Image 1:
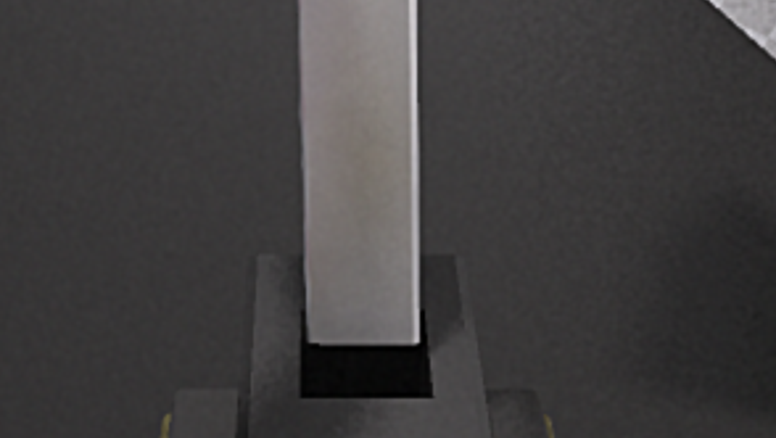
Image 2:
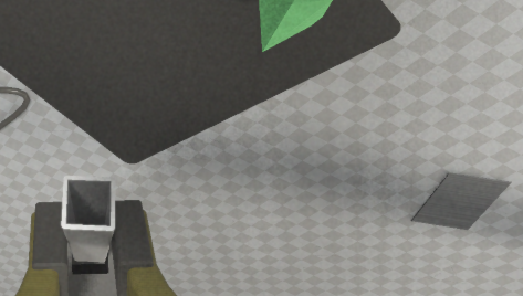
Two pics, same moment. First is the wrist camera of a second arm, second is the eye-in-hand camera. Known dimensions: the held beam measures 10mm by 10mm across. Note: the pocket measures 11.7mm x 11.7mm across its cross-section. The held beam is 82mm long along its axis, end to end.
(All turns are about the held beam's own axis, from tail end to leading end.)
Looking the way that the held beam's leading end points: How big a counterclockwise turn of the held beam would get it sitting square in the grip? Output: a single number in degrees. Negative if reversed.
4
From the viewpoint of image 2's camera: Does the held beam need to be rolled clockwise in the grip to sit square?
no
